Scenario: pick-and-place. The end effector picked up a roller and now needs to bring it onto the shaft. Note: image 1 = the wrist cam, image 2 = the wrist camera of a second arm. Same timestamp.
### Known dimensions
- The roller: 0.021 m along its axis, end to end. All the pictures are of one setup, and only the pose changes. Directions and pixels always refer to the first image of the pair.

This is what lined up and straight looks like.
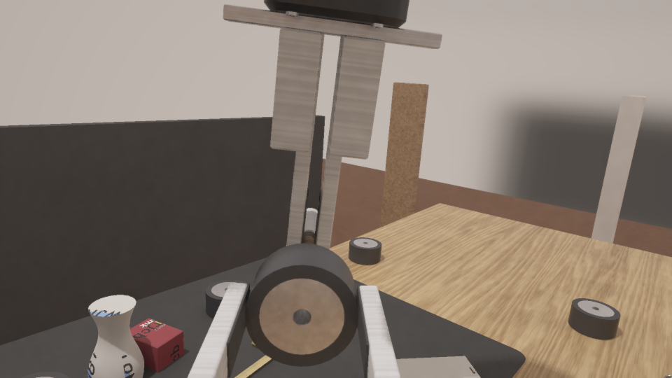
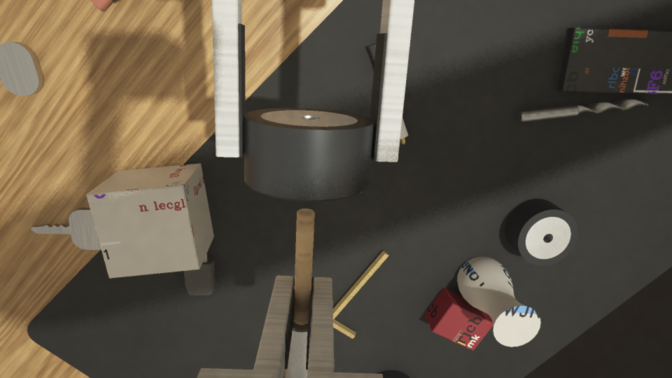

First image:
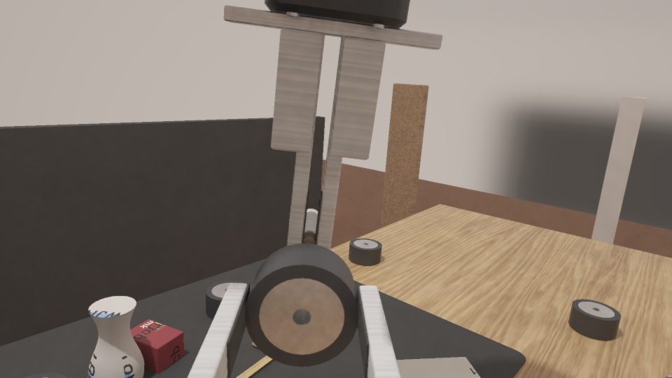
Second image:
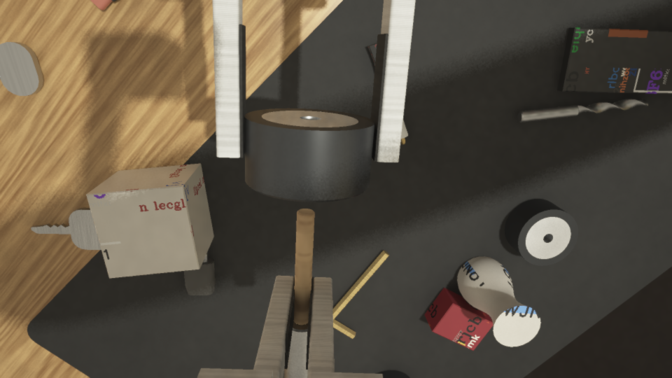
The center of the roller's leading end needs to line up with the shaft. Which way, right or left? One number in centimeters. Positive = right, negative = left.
0.02
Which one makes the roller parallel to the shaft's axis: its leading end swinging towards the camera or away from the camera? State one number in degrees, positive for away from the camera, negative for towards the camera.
0
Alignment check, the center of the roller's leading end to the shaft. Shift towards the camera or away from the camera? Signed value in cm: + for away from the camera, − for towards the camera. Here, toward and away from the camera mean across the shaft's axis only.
0.01
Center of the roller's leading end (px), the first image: (304, 289)
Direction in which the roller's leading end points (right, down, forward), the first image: [-0.02, -0.25, 0.97]

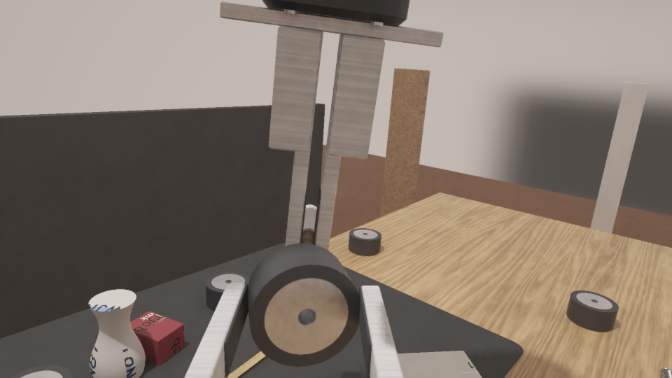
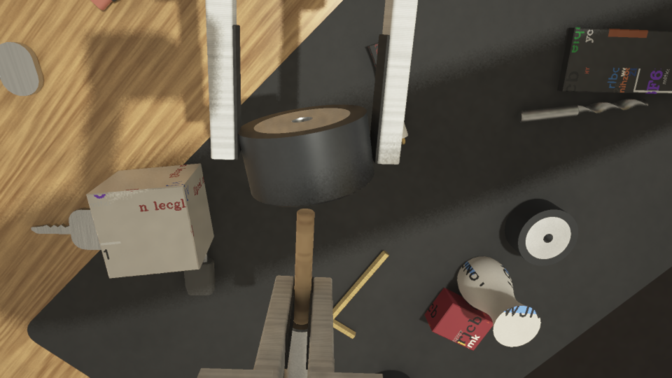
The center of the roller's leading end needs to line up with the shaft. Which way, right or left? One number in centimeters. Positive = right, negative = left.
0.20
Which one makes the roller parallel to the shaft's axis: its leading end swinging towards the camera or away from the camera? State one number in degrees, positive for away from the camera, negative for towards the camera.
-3
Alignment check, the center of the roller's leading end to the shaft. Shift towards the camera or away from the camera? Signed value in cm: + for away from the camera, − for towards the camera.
0.05
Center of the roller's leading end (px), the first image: (298, 289)
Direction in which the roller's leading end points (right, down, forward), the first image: [-0.23, -0.25, 0.94]

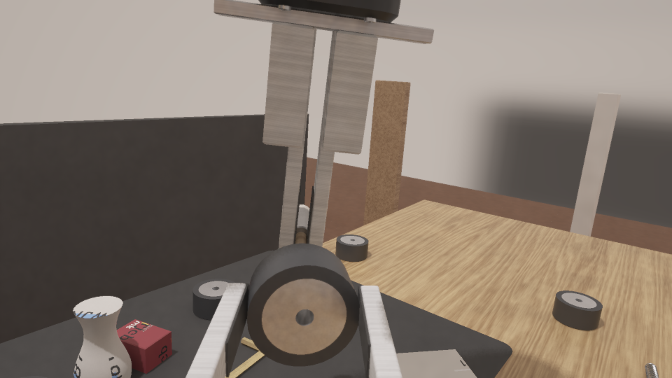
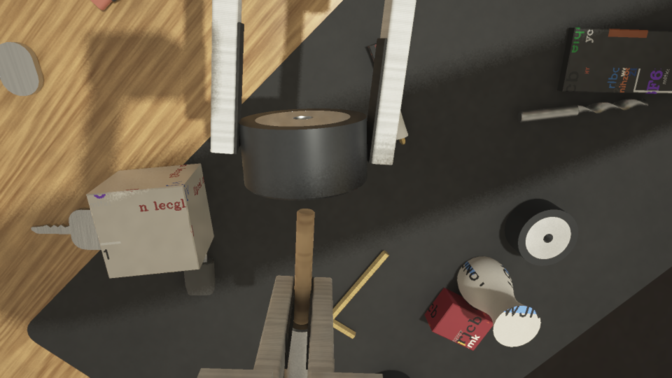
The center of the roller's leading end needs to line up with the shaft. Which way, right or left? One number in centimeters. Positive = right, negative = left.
-0.01
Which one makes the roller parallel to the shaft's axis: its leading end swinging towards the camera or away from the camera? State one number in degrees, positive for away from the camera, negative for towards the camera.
0
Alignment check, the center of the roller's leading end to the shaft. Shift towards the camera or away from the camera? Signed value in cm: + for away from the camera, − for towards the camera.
-0.19
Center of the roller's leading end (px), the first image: (300, 289)
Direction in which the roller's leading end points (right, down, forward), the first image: [-0.16, -0.26, 0.95]
